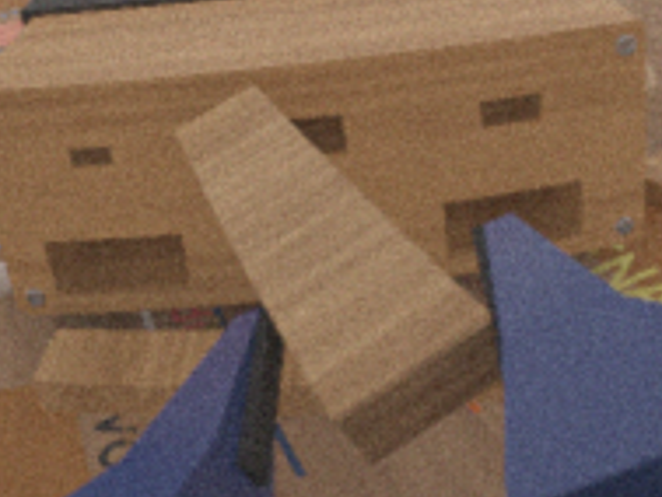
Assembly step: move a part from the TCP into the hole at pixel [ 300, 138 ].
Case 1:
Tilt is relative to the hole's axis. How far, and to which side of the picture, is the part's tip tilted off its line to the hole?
14.6° to the left

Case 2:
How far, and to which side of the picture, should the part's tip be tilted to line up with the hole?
14.6° to the right

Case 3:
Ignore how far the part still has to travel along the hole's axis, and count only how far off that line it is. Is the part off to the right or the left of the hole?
It's off to the left.

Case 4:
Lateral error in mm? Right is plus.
-16.1 mm

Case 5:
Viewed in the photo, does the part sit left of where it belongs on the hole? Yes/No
Yes

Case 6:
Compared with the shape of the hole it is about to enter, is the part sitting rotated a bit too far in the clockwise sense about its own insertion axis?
No

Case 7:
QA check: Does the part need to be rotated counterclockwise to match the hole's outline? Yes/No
No

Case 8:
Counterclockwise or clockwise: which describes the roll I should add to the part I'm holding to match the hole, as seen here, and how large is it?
Clockwise, 20.1°.

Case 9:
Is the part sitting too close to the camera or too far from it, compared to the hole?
Too close

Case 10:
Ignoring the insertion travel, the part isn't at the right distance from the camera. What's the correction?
Move it farther from the camera.

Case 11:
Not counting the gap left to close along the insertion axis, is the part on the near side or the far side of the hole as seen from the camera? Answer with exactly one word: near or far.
near

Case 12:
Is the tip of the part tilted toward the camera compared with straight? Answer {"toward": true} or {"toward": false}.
{"toward": false}

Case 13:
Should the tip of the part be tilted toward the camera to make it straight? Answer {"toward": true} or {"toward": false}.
{"toward": true}

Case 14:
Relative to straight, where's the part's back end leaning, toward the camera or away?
It's leaning toward the camera.
